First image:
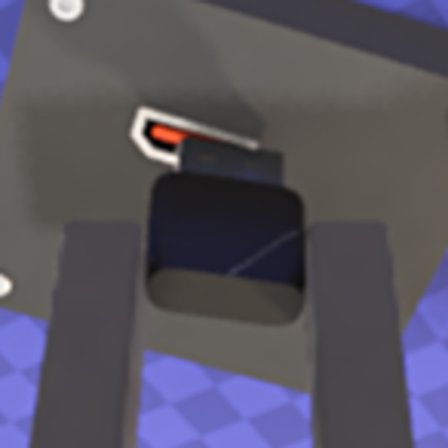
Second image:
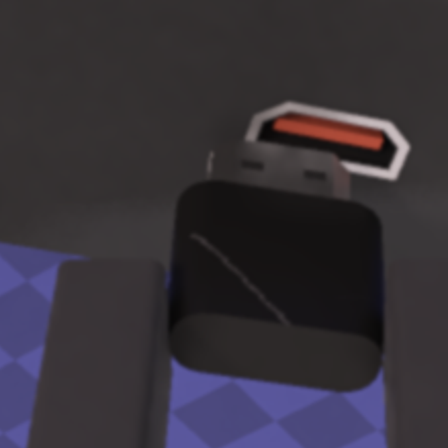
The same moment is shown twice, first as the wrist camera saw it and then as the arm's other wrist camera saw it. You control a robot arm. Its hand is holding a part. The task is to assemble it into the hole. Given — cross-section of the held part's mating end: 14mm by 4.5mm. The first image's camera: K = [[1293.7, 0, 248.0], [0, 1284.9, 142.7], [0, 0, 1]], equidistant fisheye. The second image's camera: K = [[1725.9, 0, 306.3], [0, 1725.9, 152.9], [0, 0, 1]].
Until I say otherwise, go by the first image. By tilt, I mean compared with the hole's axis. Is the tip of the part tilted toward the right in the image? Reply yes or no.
no
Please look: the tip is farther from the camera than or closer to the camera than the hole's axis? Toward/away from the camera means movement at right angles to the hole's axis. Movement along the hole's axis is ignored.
closer
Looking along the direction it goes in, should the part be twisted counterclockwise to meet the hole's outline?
No.
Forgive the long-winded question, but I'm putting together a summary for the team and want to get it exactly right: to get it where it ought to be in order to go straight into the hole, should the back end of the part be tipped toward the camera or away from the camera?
Toward
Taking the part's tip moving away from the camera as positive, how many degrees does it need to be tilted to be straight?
2.4°
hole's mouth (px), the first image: (192, 145)
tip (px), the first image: (228, 156)
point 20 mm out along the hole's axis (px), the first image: (175, 234)
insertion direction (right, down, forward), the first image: [0.07, -0.55, 0.83]
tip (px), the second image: (280, 161)
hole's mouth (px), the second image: (329, 138)
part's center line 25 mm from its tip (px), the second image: (276, 331)
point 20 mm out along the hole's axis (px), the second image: (347, 275)
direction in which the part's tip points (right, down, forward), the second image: [0.00, -0.60, 0.80]
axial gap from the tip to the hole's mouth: 3 mm
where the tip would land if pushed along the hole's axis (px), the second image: (278, 144)
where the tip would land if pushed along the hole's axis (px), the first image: (230, 144)
